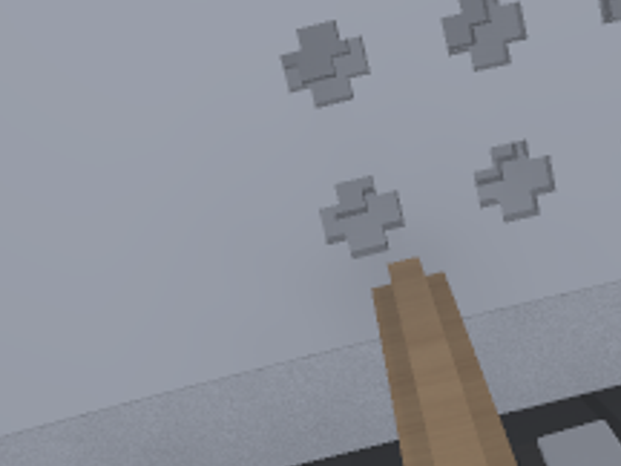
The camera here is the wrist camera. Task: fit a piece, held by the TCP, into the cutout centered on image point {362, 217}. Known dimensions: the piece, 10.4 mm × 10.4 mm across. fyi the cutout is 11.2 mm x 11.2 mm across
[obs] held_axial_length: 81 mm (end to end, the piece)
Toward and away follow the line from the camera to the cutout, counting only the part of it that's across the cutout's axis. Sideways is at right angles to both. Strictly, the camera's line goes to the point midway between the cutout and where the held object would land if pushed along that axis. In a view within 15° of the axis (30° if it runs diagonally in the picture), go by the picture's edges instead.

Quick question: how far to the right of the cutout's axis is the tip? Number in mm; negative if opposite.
1.1
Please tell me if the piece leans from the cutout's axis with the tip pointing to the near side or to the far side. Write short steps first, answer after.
Tip at (410, 294)
50 mm back along its center line: (451, 439)
If it were straight, that would be at (488, 443)
The difference has a component of 19.6 px to the near side
At about 8.62 px/mm, that's 19.6 / 8.62 = 2.3 mm
Its rear end leans asin(2.3 / 50) = 3° that way, so its tip points to the far side
Answer: Far side
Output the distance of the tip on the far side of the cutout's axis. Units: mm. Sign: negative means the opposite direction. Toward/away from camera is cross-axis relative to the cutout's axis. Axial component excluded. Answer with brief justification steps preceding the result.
Tip at (410, 294), cutout at (362, 217)
Gap along the axis ≈ 4.0 mm
Pushed straight in, it lands at (406, 285)
Its miss has a component of 80.5 px to the far side
Scale that way ≈ 6.75 px/mm
Offset = 80.5 / 6.75 = 11.9 mm
Answer: 11.9
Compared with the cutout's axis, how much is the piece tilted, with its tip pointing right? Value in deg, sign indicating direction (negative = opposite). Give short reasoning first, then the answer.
Tip at (410, 294)
50 mm back along its center line: (451, 439)
If it were straight, that would be at (488, 443)
The difference has a component of 31.0 px left
At about 9.67 px/mm, that's 31.0 / 9.67 = 3.2 mm
Its rear end leans asin(3.2 / 50) = 4° that way, so its tip points right
Answer: 4
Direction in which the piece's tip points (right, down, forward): [0.02, -0.45, 0.89]
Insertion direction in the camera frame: [-0.06, -0.46, 0.88]
